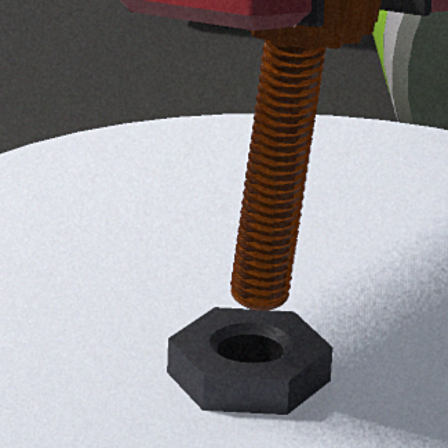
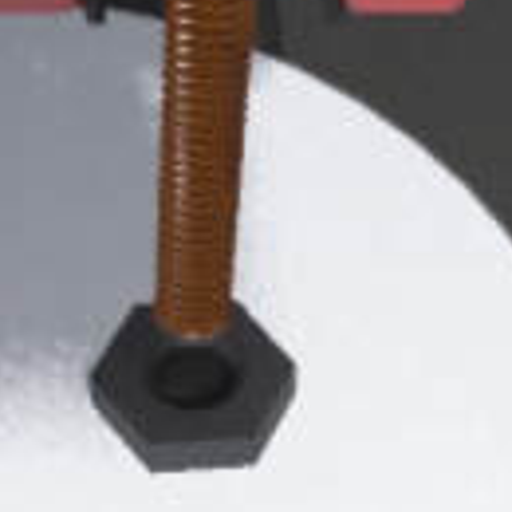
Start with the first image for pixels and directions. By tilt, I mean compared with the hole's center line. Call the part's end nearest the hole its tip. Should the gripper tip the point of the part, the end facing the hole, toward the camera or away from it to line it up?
Toward the camera

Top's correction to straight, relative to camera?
9.4° away from the camera.

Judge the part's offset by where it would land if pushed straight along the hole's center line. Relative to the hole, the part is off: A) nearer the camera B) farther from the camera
A

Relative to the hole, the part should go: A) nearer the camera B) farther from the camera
B

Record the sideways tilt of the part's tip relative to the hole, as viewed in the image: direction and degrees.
Left, 4.0°

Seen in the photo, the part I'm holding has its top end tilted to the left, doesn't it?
No

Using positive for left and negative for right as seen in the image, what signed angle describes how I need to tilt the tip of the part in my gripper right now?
-4.0°
